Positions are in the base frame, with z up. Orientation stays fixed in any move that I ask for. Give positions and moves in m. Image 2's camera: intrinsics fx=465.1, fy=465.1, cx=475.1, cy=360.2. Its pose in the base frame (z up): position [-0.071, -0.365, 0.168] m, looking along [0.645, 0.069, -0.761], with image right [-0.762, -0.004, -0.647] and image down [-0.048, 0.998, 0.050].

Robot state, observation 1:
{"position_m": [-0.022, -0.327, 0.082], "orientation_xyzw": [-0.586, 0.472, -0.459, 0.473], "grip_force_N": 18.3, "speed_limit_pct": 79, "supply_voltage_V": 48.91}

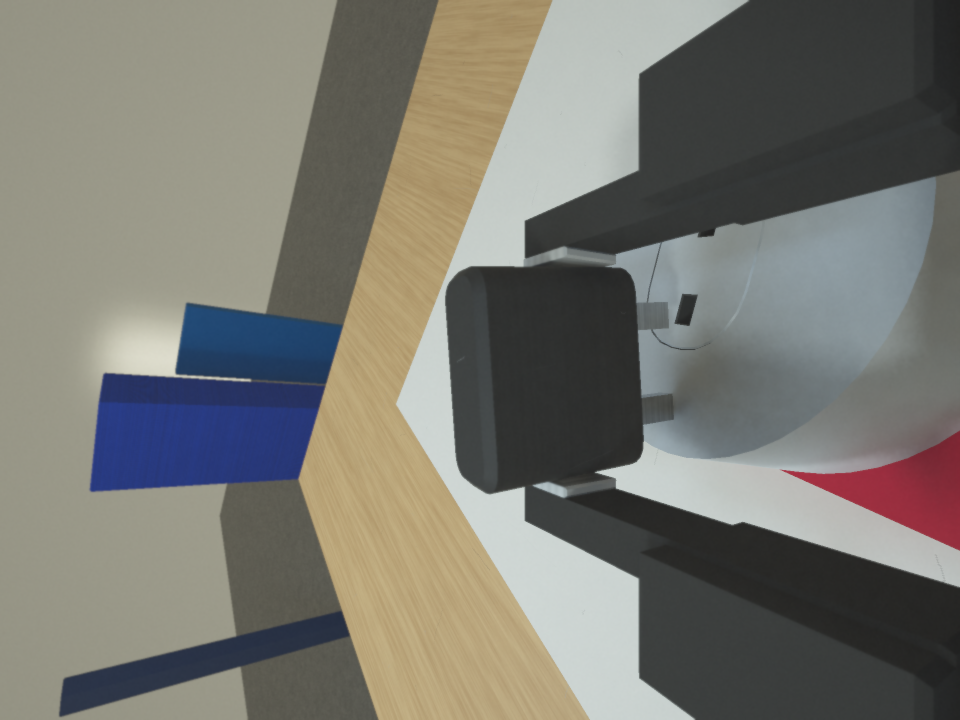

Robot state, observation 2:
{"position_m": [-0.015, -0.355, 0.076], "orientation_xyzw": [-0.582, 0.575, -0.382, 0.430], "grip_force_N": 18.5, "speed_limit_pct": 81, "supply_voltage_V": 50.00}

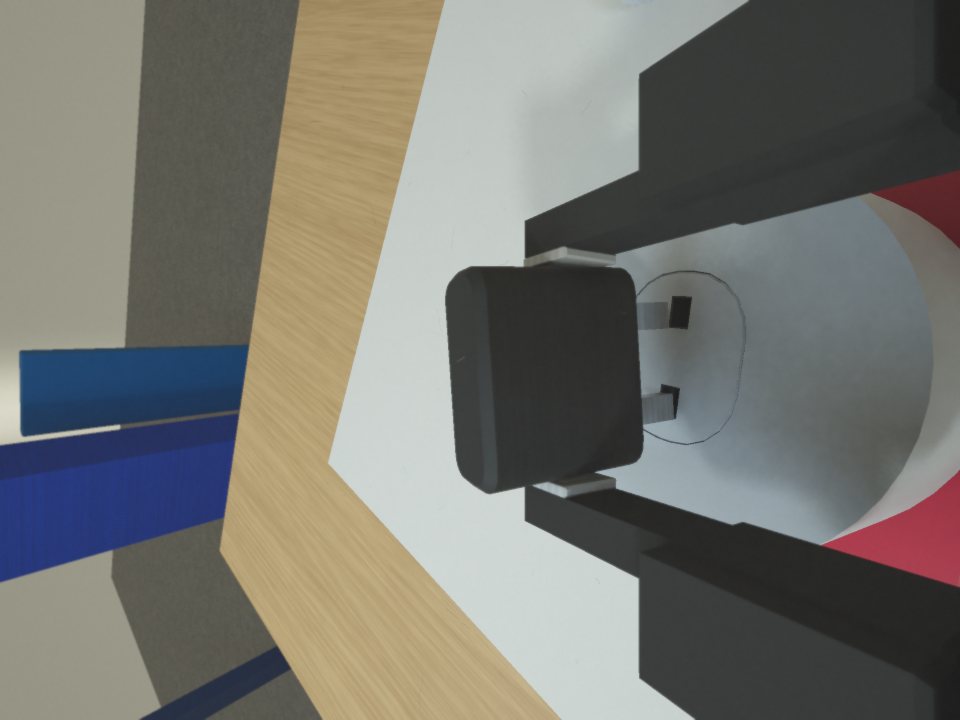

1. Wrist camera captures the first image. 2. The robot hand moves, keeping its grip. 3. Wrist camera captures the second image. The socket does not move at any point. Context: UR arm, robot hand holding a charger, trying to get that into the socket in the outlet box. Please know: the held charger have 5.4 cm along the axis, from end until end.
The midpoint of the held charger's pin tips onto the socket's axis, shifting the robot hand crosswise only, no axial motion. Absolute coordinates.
[-0.016, -0.356, 0.076]

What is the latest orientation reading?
[-0.582, 0.575, -0.382, 0.430]
